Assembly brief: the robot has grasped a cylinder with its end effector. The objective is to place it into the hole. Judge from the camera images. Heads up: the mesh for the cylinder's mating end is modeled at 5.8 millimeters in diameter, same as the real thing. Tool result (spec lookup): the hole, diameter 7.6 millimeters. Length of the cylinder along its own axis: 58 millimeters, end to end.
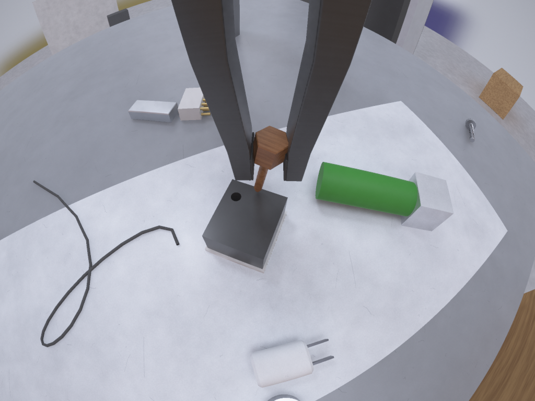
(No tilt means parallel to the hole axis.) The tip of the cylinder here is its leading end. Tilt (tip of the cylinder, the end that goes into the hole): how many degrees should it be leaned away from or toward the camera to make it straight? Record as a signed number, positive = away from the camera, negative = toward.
-6°
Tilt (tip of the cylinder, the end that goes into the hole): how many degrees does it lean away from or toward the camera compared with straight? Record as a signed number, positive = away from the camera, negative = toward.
6°
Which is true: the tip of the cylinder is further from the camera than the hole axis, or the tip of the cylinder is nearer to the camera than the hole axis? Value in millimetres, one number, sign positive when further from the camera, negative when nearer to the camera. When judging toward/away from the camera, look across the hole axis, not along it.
2.9
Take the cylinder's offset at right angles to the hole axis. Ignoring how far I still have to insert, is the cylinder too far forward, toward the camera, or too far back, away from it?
It's too far back.
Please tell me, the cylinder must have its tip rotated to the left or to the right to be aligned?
To the right.
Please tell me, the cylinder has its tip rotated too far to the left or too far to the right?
Too far to the left.
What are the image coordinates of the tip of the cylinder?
[257, 189]
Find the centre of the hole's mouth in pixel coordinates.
[236, 196]
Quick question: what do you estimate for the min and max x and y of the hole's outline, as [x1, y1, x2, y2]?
[230, 192, 241, 201]
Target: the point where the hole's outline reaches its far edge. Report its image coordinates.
[235, 192]
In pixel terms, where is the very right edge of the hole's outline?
[241, 196]
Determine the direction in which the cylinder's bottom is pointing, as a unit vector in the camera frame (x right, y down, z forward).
[-0.17, 0.42, 0.89]
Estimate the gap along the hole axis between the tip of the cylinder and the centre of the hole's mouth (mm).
3.4 mm
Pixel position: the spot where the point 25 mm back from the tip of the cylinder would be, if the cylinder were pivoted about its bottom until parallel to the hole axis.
[257, 168]
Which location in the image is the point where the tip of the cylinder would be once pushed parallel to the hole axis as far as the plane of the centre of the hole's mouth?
[257, 192]
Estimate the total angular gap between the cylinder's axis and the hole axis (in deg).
9°
